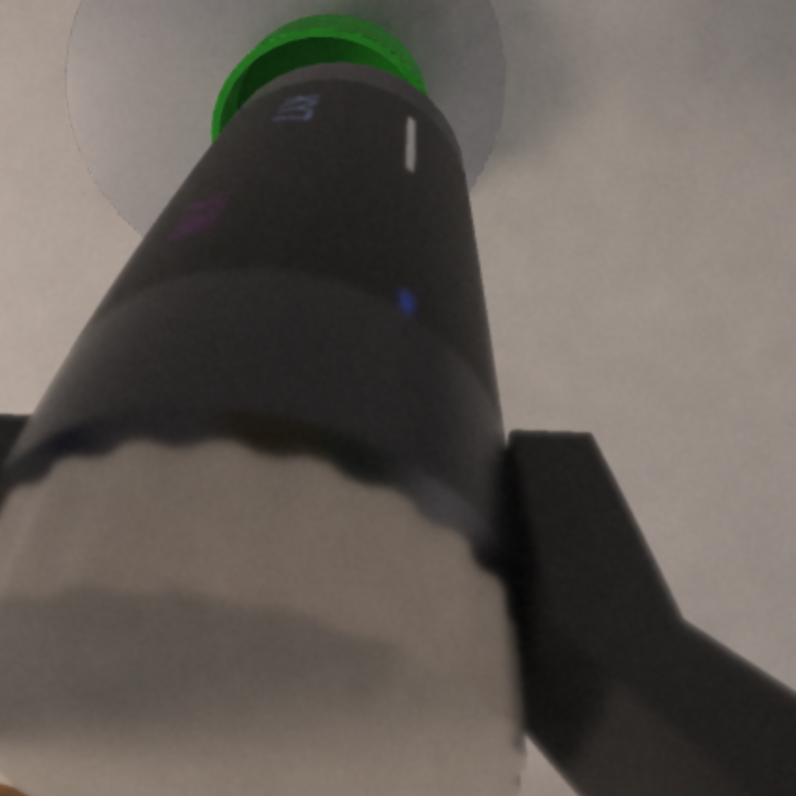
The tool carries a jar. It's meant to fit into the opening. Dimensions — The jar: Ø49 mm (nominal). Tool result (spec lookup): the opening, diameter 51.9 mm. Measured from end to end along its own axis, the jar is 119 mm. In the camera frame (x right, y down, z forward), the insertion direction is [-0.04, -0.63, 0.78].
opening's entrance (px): (321, 136)
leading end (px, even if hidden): (339, 180)
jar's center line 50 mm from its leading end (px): (309, 305)
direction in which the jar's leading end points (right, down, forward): [-0.01, -0.65, 0.76]
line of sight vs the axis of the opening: 16°
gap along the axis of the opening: 43.7 mm
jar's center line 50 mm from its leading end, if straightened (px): (320, 296)
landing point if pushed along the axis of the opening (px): (349, 124)

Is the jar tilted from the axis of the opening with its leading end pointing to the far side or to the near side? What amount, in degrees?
near side, 2°

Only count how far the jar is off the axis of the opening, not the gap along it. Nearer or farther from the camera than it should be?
nearer

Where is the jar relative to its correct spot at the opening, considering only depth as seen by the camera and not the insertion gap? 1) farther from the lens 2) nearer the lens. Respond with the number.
2

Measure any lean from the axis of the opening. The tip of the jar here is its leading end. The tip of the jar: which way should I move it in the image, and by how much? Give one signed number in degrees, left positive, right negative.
2°

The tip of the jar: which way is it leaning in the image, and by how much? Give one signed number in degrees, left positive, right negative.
-2°
